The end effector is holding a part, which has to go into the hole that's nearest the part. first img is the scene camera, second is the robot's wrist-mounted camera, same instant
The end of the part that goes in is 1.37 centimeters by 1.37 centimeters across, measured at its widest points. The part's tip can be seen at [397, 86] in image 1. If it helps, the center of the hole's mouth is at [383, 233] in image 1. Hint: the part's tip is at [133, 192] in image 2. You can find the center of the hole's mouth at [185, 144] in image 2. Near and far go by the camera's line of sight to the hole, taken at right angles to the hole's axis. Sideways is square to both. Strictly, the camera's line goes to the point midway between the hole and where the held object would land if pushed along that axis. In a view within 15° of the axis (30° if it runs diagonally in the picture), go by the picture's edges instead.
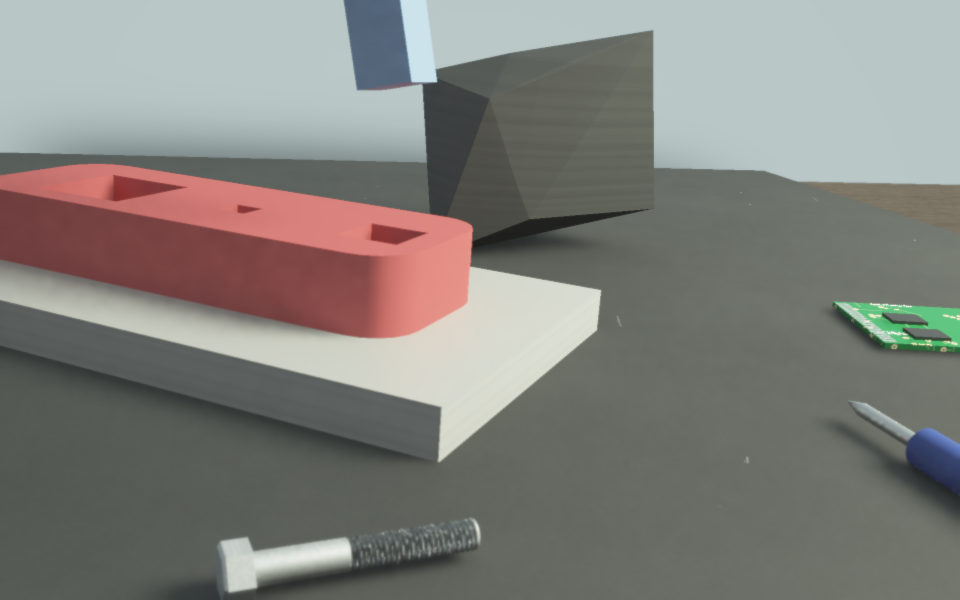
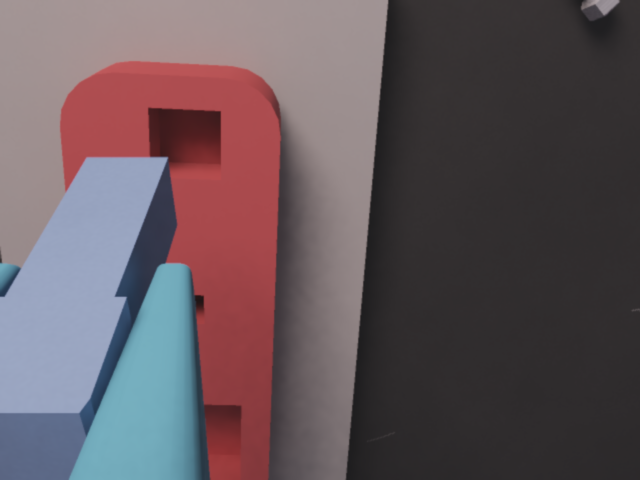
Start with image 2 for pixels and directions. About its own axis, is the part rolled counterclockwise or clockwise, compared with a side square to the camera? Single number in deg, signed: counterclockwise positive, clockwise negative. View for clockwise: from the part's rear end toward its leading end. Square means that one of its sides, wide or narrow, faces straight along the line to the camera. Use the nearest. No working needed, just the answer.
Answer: +27.8
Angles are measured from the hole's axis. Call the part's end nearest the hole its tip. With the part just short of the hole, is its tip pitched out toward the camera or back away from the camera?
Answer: Out toward the camera
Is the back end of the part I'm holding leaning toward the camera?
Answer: No.
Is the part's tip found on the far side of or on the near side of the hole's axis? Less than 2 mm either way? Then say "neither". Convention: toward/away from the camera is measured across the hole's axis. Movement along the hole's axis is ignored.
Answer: Far side
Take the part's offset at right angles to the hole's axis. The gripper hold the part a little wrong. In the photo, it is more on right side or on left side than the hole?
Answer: Left side
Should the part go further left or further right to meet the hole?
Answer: right
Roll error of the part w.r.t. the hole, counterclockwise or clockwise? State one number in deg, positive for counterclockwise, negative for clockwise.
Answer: +3.5
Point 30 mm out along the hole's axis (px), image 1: [388, 102]
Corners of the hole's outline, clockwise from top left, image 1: [336, 234], [371, 223], [428, 232], [396, 245]
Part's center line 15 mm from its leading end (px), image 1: [387, 18]
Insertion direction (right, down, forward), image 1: [-0.07, 0.96, 0.28]
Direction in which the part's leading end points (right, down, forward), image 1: [0.13, 0.98, 0.16]
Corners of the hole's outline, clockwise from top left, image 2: [147, 107], [220, 111], [220, 180], [150, 177]
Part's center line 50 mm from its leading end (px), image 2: [35, 418]
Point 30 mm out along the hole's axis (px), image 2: [162, 185]
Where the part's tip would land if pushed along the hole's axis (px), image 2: [165, 145]
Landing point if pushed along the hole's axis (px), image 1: [391, 230]
